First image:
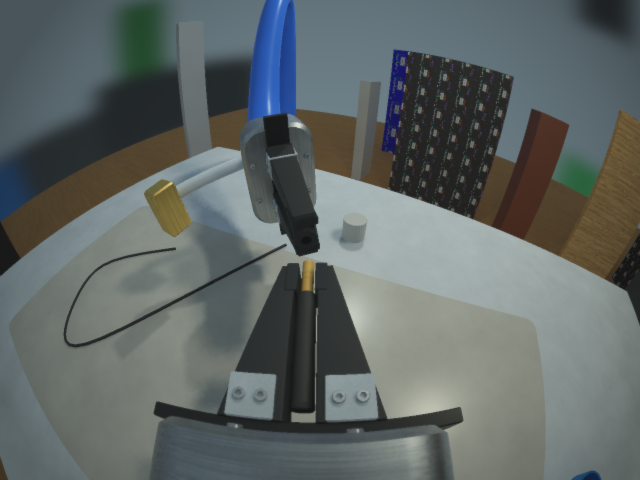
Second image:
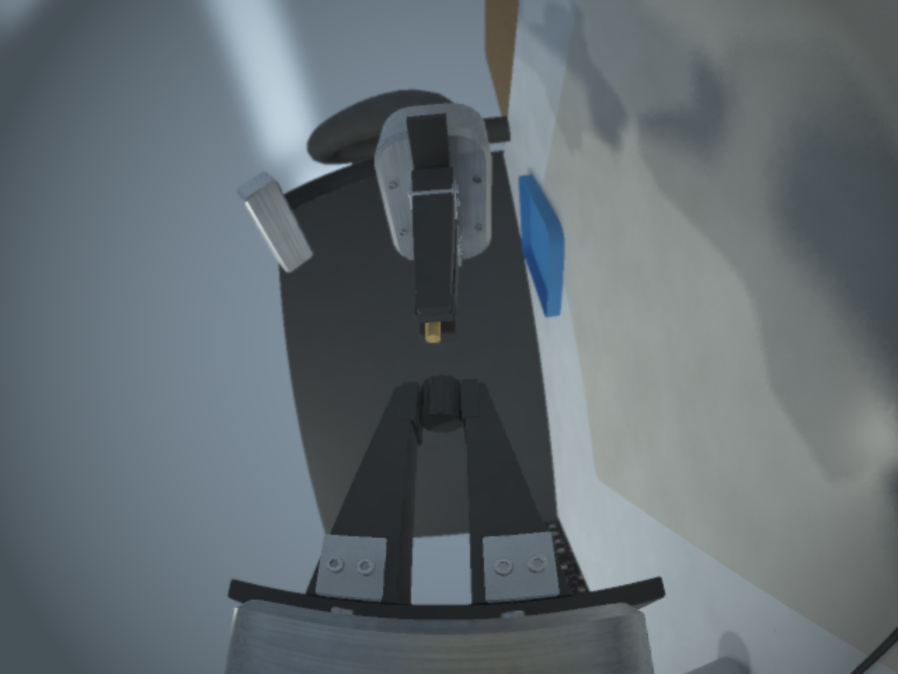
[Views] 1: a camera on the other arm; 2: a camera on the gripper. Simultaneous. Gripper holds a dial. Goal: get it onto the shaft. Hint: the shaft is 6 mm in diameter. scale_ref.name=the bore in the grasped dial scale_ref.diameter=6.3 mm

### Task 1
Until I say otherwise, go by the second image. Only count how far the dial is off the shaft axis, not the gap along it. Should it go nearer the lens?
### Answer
No

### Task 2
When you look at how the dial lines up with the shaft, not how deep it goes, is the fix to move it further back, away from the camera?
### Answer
Yes

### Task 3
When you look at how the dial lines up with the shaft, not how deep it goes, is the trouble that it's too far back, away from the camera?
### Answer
No

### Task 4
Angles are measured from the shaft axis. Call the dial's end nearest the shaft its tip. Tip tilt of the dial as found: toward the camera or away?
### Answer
As found, the tip is tilted 9° away from the camera.

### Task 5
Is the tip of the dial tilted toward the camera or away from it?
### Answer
away

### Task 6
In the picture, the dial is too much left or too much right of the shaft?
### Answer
Too much right
